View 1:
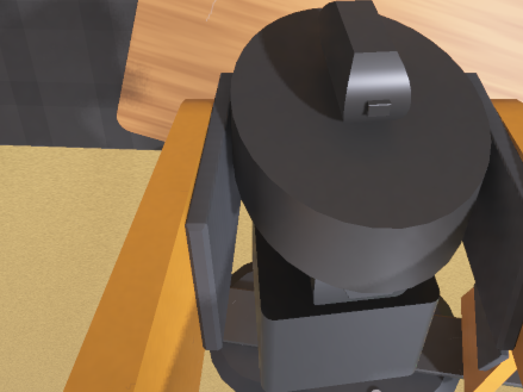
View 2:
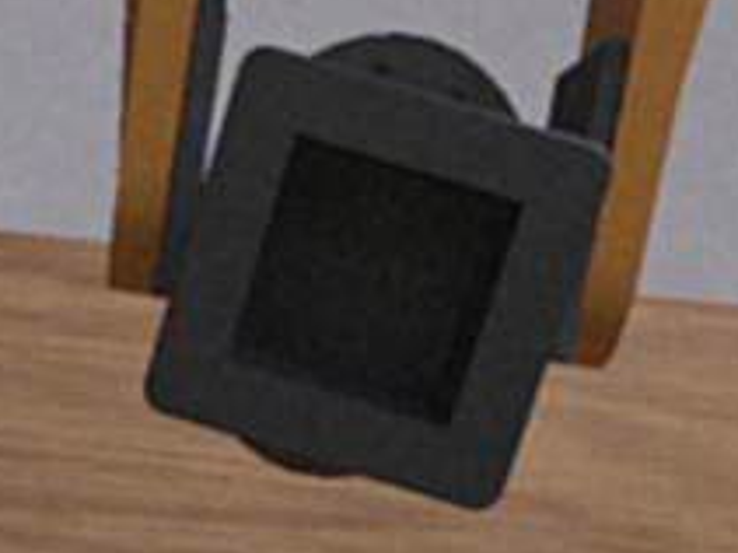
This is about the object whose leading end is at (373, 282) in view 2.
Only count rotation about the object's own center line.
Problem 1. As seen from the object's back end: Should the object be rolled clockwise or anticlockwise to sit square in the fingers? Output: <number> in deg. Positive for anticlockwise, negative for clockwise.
-8

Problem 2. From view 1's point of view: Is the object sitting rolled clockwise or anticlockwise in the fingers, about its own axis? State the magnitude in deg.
Anticlockwise, 8°
